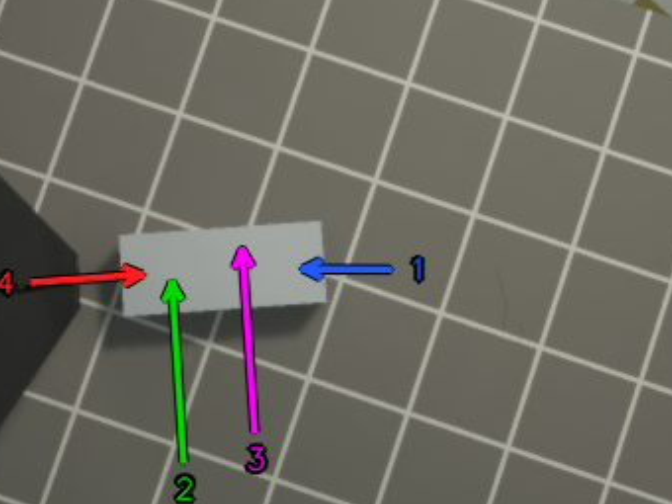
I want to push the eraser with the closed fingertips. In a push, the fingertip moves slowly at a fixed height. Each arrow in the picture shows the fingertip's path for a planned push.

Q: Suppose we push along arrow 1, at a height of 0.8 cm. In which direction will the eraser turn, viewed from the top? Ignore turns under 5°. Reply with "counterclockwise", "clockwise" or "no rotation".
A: no rotation
